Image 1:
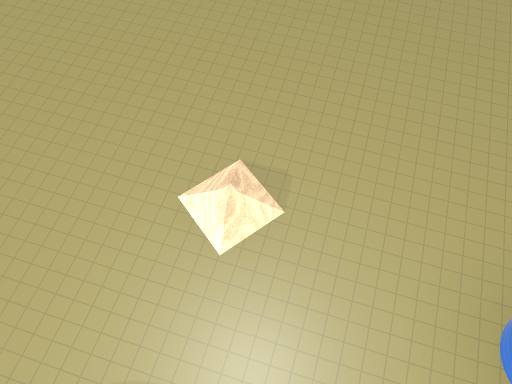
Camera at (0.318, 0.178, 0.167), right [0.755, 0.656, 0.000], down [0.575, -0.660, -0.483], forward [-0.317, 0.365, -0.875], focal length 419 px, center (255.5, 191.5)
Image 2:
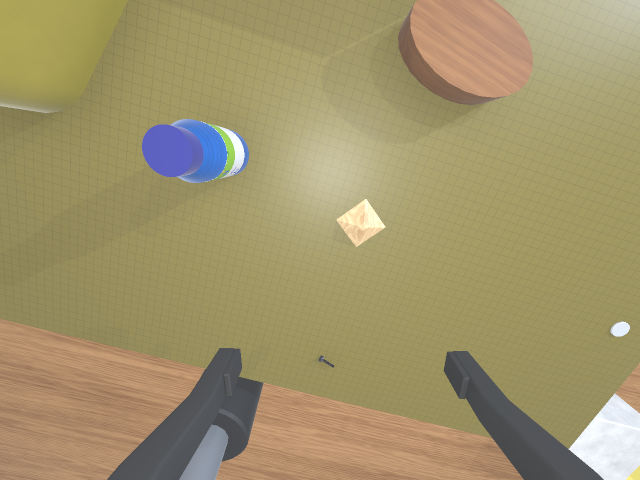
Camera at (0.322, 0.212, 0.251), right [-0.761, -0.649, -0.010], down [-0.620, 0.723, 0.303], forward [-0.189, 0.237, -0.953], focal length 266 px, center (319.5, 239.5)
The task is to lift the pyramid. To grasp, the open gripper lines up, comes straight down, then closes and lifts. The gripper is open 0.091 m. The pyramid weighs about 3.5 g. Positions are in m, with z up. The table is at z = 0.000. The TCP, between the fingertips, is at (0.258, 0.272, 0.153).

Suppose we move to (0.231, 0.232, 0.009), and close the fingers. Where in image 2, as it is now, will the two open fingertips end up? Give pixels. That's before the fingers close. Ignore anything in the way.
(333, 237) and (429, 238)

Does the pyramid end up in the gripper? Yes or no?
No

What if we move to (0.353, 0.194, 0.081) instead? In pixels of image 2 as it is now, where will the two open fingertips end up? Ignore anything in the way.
(222, 93) and (381, 94)

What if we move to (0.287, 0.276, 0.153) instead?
(181, 327) and (392, 329)
